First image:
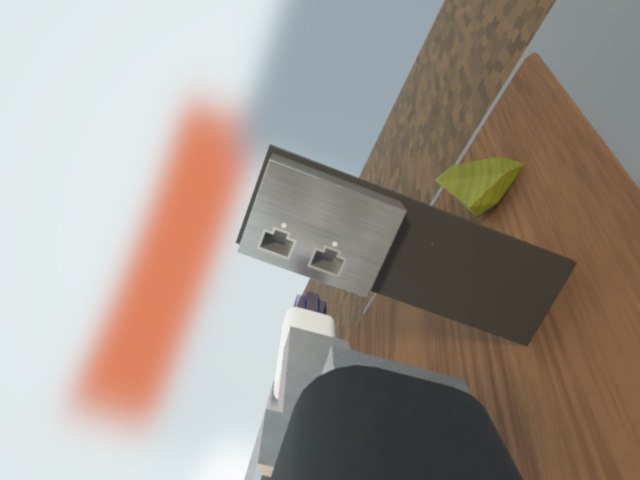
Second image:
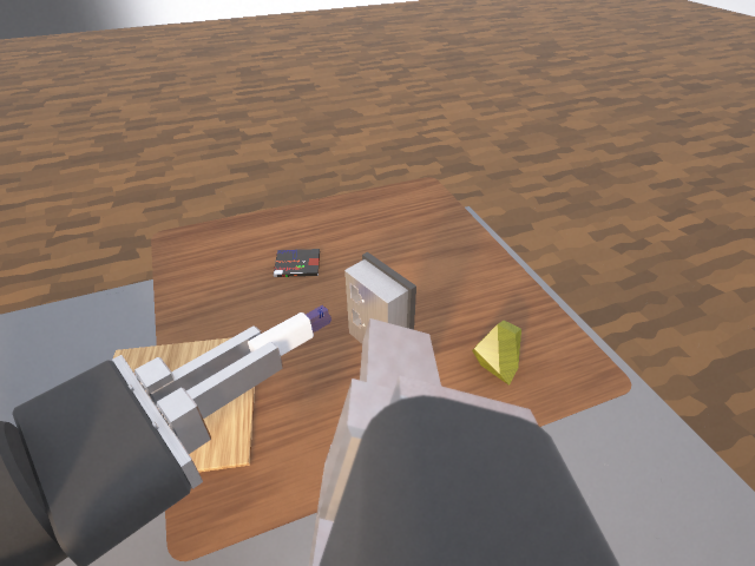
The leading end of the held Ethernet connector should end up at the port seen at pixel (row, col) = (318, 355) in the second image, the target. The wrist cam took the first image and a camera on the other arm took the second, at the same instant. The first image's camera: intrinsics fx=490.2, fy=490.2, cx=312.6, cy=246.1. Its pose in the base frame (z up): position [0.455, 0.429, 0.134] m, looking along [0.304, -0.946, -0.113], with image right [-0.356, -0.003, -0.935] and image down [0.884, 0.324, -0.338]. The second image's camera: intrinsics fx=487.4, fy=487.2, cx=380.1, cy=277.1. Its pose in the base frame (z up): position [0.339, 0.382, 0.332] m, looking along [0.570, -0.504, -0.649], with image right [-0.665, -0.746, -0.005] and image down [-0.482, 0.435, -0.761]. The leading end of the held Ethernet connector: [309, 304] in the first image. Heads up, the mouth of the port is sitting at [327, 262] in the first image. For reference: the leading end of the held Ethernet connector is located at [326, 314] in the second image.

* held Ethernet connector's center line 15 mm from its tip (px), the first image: [308, 324]
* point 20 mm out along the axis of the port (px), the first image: [328, 282]
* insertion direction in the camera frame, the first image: [0.00, -0.32, 0.95]
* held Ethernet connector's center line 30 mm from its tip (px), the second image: [287, 336]
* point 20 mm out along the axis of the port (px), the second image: [331, 333]
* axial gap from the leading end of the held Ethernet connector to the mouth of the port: 13.1 mm
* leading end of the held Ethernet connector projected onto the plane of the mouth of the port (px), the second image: [342, 304]
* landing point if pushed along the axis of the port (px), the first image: [309, 290]
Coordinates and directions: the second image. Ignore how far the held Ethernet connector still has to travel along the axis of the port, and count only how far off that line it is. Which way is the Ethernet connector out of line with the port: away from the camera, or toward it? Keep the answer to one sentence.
It is out of line away from the camera.
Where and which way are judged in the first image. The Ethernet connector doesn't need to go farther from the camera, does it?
No, it doesn't.
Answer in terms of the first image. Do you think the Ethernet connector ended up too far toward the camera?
No
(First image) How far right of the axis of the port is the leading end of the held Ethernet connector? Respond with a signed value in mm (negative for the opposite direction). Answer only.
-7.3
